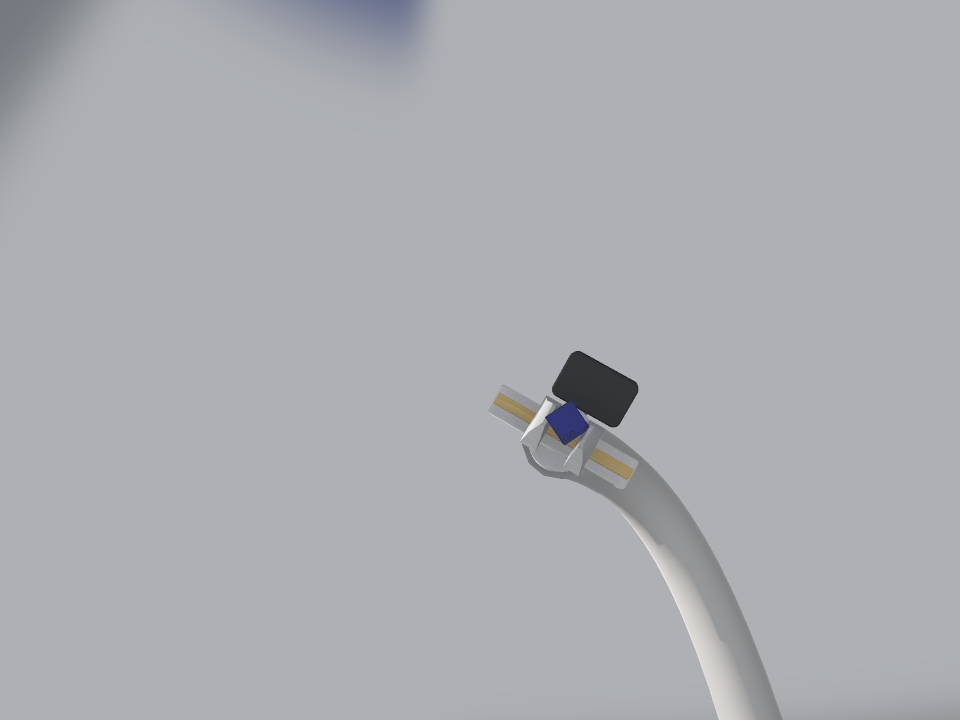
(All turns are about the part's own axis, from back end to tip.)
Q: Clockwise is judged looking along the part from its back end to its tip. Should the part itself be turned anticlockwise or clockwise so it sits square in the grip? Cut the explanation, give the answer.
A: clockwise
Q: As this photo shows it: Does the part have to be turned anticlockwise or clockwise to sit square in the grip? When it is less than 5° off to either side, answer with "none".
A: anticlockwise
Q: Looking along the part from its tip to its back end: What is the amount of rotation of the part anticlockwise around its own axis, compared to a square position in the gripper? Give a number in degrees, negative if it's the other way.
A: -27
